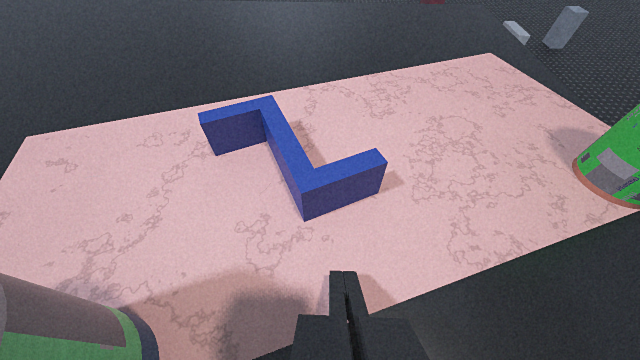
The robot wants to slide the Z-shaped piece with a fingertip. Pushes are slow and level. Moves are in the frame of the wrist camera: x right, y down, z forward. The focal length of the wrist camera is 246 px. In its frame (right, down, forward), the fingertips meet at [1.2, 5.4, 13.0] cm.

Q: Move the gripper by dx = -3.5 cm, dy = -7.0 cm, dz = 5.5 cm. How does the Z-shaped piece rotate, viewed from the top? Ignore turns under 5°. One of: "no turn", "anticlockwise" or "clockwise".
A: no turn
